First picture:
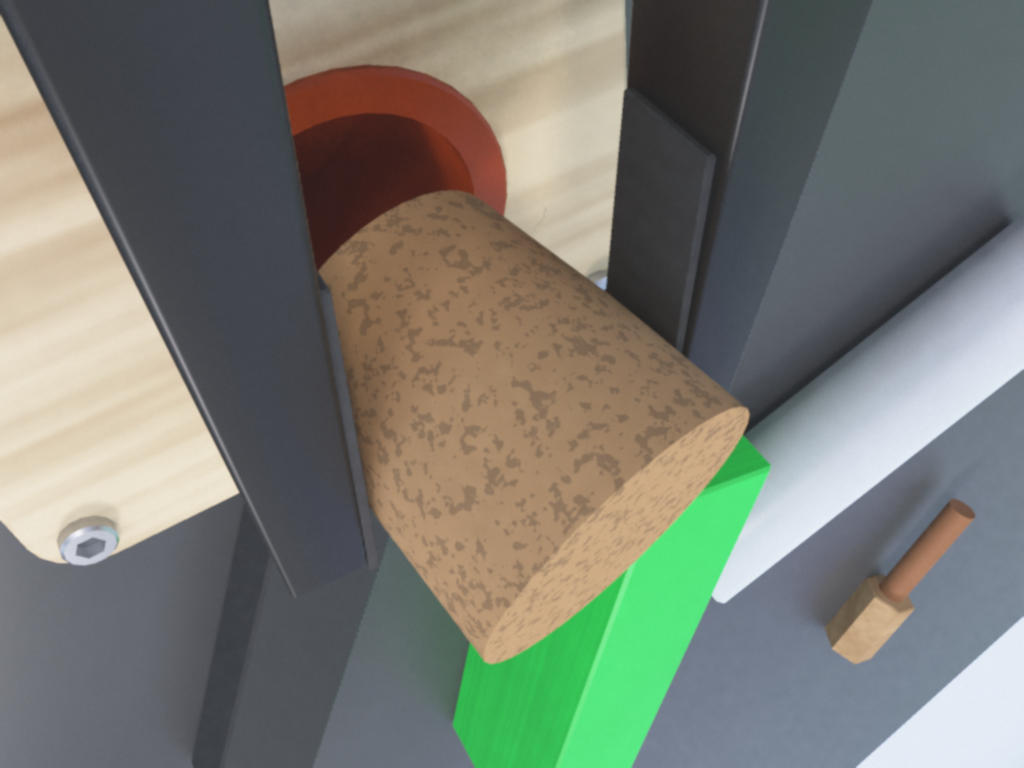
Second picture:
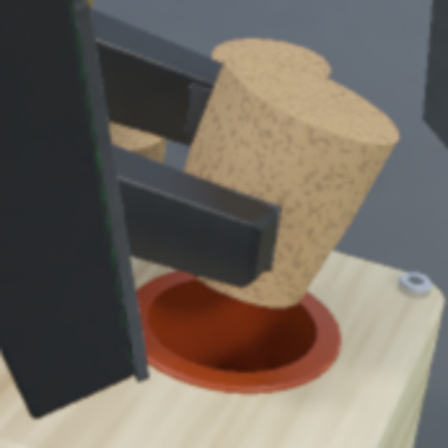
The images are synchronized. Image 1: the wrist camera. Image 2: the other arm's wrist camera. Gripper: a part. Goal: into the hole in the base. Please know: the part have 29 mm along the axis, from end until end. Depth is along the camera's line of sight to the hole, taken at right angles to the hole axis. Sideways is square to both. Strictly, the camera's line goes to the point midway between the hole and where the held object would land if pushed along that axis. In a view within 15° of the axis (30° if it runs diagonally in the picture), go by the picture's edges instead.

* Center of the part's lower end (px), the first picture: (391, 298)
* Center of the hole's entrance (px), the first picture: (350, 241)
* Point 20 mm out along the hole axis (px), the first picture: (445, 376)
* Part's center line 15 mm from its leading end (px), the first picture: (504, 416)
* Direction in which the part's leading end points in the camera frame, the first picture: [-0.65, -0.67, 0.35]
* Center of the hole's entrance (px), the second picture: (233, 322)
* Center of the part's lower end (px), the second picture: (234, 263)
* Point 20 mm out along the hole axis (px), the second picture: (249, 208)
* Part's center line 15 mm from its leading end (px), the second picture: (274, 178)
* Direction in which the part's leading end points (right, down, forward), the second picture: [-0.41, 0.87, 0.28]
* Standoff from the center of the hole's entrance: 10 mm
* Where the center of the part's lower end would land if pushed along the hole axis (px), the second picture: (226, 320)
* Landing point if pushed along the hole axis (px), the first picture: (346, 233)
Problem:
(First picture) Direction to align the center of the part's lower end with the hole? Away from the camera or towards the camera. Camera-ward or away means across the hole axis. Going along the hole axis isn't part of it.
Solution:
Away
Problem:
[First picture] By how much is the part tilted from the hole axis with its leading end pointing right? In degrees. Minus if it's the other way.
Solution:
-8
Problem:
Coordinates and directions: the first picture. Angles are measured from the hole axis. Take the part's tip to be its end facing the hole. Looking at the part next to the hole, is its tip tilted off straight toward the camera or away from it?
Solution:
Its tip is tilted off toward the camera.
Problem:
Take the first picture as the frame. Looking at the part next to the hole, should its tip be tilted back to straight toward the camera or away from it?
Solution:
Its tip should be tilted back away from the camera.
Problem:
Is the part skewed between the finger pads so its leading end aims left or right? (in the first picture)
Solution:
Left
